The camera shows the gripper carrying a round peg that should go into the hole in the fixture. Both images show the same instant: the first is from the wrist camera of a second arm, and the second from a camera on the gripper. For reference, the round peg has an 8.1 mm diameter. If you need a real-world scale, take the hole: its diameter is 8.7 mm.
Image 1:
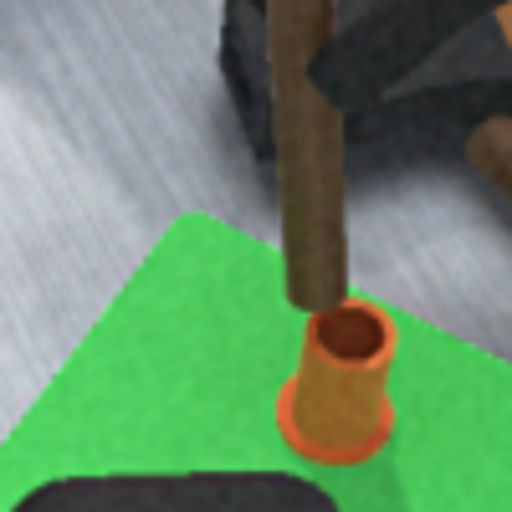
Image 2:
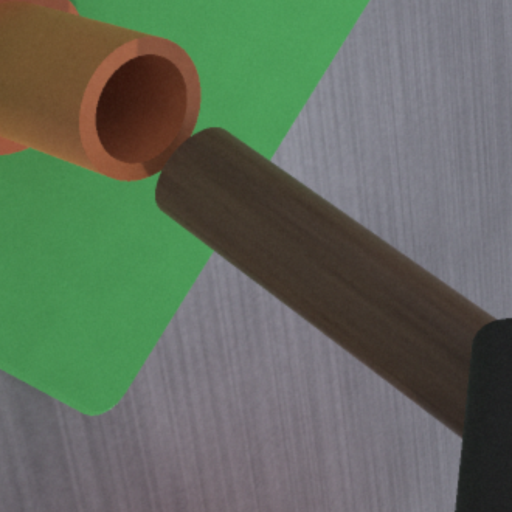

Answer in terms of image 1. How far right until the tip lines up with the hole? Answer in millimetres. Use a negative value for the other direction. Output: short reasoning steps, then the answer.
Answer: Tip at (317, 293), hole at (351, 333)
Gap along the axis ≈ 2.3 mm
Pushed straight in, it lands at (315, 304)
Its miss has a component of 40.9 px left
Scale that way ≈ 7.94 px/mm
Offset = 40.9 / 7.94 = 5.2 mm
=> +5.2
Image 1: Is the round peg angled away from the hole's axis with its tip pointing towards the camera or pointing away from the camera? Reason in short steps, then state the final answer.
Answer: Tip at (317, 293)
30 mm back along its center line: (306, 88)
If it were straight, that would be at (346, 136)
The difference has a component of 48.8 px away from the camera
At about 6.4 px/mm, that's 48.8 / 6.4 = 7.6 mm
Its rear end leans asin(7.6 / 30) = 15° that way, so its tip points towards the camera
=> Towards
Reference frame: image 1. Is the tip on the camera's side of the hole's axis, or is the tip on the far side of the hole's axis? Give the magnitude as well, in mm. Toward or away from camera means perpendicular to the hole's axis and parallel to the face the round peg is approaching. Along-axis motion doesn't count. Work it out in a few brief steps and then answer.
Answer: Image 1: tip at (317, 293), hole at (351, 333)
Image 2: tip at (194, 170), hole at (143, 109)
Let g be the gap along the axis, d the offset away from image 1's camera, and s the offset to the right in image 1
s ≈ -5.1 mm
In image 1 it looks 4.1 mm out along the axis: 0.6 g + 0.8 d + 0.01 s = 4.1
In image 2 it looks 3.4 mm across the axis (down is positive): 1.0 d + 0.01 s = 3.4
Solving: g = 2.3 mm, d = 3.5 mm
=> 3.5 mm to the far side
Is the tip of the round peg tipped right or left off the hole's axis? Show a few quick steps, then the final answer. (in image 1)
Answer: Tip at (317, 293)
30 mm back along its center line: (306, 88)
If it were straight, that would be at (346, 136)
The difference has a component of 49.6 px left
At about 8.6 px/mm, that's 49.6 / 8.6 = 5.8 mm
Its rear end leans asin(5.8 / 30) = 11° that way, so its tip points right
=> Right
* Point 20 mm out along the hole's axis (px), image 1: (372, 234)
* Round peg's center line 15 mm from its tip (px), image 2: (332, 270)
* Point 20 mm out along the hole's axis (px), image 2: (330, 168)
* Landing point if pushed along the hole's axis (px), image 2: (176, 164)
